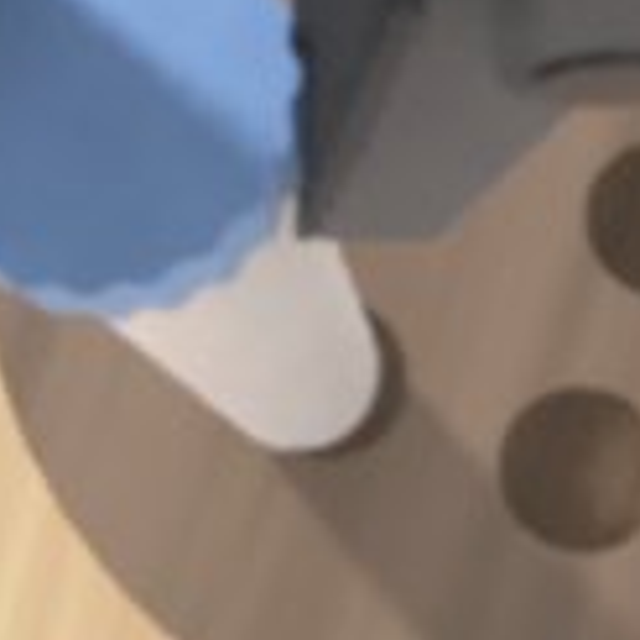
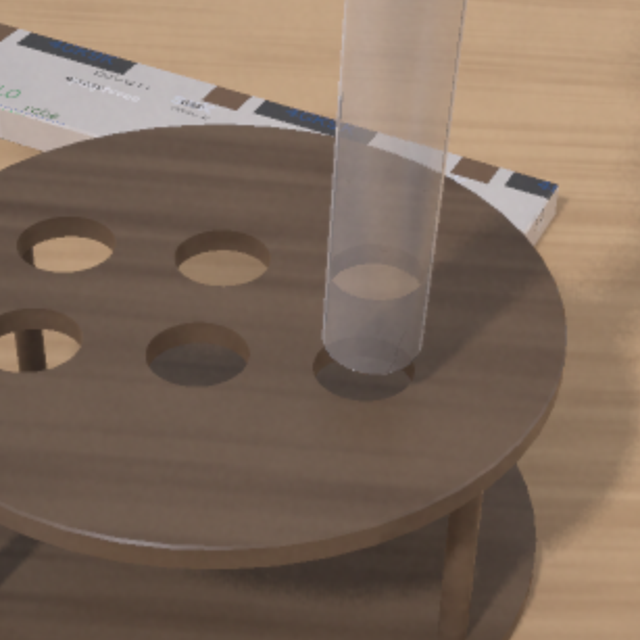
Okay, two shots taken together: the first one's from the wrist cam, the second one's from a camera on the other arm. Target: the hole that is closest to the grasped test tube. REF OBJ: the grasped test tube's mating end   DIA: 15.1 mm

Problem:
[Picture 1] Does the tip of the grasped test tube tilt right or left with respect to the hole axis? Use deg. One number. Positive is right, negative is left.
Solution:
7
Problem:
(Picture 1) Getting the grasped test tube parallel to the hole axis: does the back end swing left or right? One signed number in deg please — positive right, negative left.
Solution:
7
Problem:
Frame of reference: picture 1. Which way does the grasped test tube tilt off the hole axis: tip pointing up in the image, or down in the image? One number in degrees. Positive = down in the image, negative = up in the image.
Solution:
0
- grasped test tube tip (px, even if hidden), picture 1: (296,369)
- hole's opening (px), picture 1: (326,376)
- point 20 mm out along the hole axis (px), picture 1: (338,351)
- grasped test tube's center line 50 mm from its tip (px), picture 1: (236,287)
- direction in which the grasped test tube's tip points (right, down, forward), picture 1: [0.20, 0.15, 0.97]
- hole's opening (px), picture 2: (364,368)
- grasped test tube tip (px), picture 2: (372,342)
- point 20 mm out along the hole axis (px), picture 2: (369,263)
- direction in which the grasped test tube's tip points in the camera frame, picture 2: [-0.15, 0.66, 0.73]
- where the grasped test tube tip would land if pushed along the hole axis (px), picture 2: (370,380)
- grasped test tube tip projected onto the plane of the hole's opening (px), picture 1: (293,377)
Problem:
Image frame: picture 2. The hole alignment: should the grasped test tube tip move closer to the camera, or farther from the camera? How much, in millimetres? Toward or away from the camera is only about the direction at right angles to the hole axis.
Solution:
farther, 3.0 mm
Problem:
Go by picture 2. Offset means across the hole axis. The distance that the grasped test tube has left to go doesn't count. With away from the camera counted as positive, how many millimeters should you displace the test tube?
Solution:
3.0 mm
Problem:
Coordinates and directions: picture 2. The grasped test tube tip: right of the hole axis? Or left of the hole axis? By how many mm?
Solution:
right, 1.0 mm
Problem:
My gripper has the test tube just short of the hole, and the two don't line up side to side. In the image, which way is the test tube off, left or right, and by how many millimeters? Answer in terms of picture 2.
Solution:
Right, 1.0 mm
